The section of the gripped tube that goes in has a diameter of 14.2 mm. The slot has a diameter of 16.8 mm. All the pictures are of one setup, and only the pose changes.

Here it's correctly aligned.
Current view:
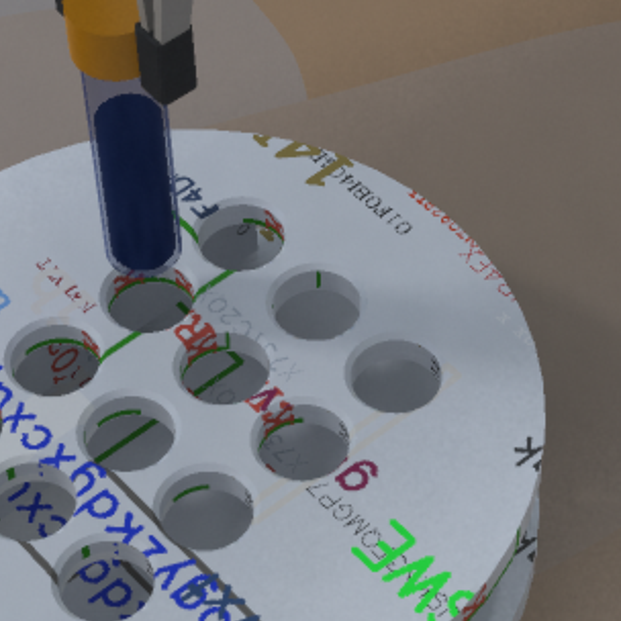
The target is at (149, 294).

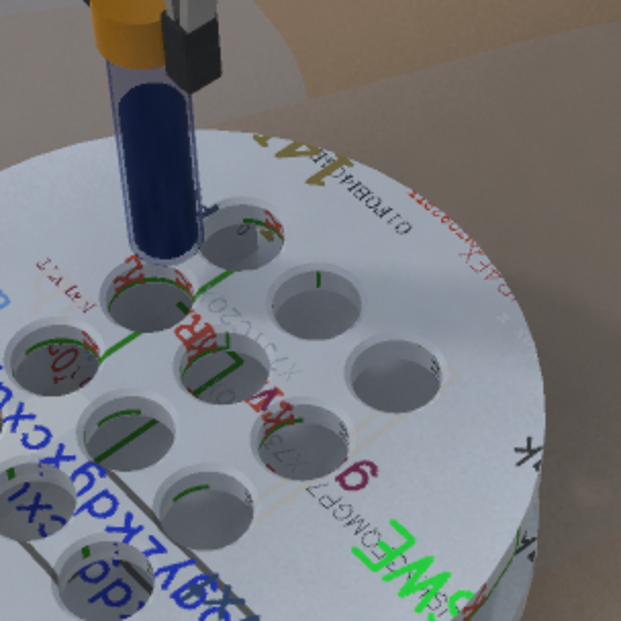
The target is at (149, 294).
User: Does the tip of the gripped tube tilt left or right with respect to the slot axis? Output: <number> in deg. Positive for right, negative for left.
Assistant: 0
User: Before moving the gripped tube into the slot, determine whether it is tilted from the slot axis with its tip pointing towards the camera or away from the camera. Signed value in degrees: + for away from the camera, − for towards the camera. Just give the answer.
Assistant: 0

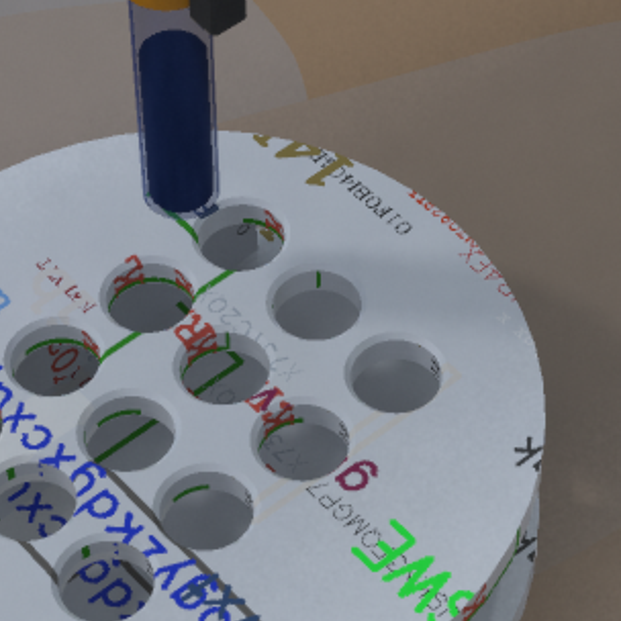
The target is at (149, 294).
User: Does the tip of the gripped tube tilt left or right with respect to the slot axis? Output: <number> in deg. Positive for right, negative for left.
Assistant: -2
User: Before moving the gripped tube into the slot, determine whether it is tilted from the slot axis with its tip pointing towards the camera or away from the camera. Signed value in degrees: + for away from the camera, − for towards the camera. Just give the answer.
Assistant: -1

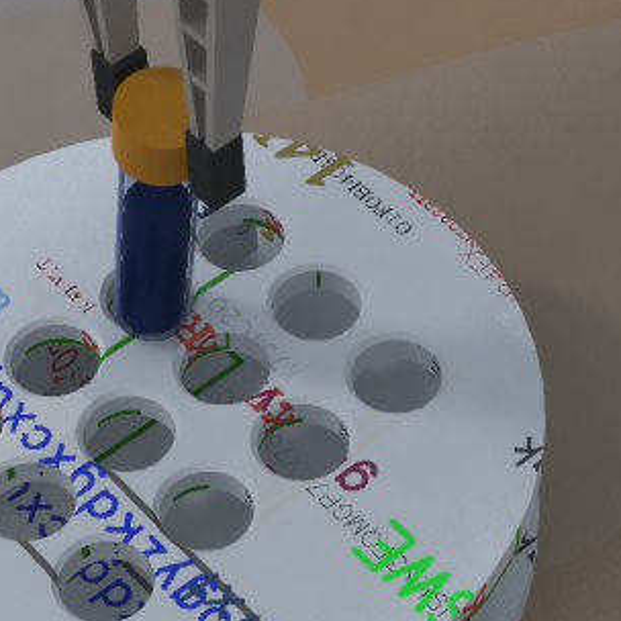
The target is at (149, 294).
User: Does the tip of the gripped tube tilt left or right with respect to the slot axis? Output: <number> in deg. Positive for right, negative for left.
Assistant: -5
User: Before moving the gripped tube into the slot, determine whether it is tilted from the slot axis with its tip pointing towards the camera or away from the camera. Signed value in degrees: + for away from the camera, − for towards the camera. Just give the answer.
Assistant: 8

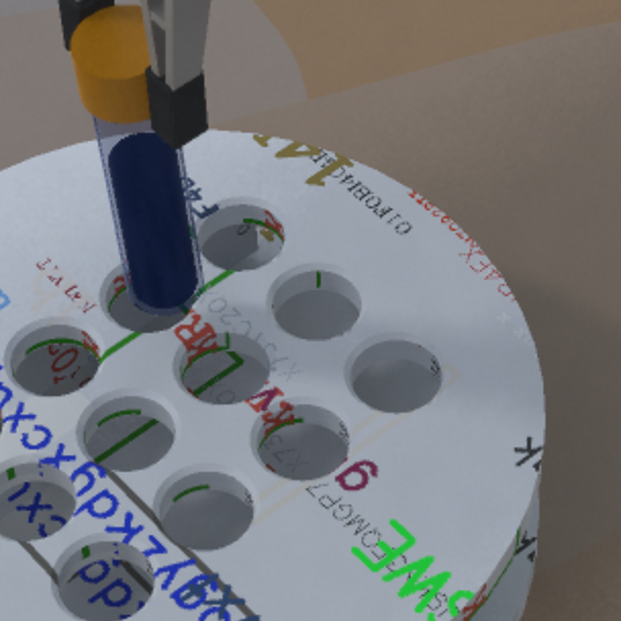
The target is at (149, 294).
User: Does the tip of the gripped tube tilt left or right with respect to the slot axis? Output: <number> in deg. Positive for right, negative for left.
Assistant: 2
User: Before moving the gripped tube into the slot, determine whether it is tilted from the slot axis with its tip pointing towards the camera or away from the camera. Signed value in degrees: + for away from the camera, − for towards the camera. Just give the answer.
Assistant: 0

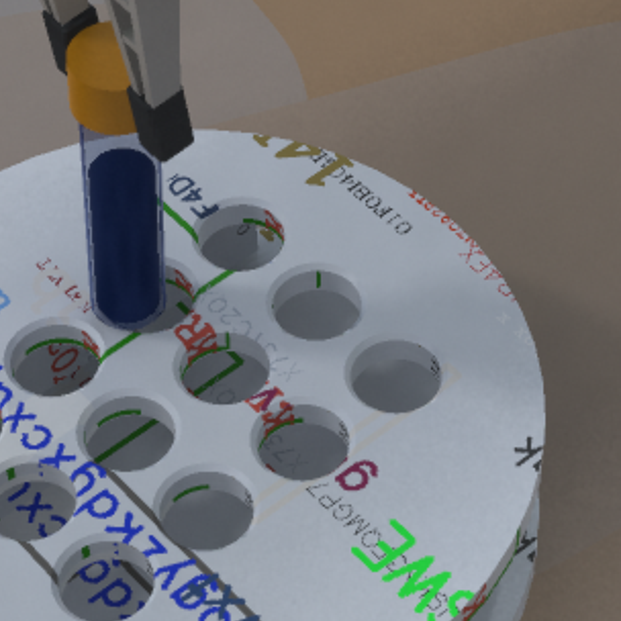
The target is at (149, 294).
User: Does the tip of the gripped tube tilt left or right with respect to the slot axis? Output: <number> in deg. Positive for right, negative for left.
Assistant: -3
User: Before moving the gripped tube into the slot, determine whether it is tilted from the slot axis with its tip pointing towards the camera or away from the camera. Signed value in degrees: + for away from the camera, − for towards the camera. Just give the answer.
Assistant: -1

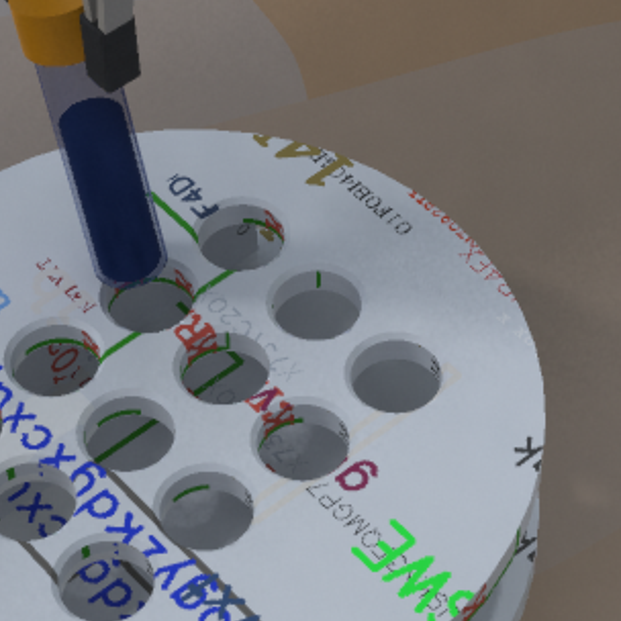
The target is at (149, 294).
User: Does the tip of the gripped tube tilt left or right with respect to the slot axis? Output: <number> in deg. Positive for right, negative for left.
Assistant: 6
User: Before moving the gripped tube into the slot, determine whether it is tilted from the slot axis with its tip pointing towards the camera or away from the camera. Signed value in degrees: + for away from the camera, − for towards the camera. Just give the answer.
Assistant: -10

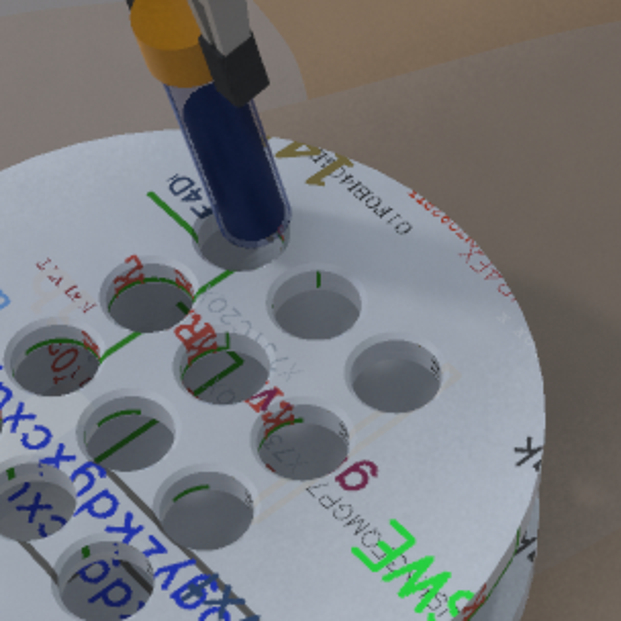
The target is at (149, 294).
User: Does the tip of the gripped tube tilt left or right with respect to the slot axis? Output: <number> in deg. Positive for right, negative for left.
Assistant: 10
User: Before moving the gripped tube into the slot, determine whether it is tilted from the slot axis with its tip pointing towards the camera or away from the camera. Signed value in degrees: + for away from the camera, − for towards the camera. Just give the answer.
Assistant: 6
